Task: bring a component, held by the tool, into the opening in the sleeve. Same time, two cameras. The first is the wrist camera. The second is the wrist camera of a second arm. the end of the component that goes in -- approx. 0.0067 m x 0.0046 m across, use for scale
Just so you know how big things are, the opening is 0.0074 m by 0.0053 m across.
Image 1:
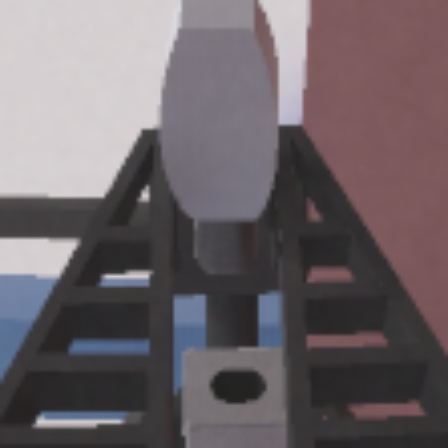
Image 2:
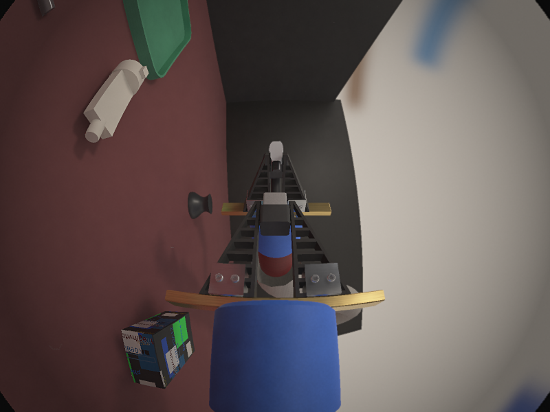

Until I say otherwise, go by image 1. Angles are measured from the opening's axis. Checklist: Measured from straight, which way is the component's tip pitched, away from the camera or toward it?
The tip is pitched 2° toward the camera.

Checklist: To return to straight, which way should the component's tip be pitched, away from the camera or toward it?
The tip should be pitched 2° away from the camera.

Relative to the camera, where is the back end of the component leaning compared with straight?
Away from the camera

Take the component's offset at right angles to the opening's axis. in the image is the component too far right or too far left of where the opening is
too far left

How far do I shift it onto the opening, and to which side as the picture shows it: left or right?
1 mm to the right
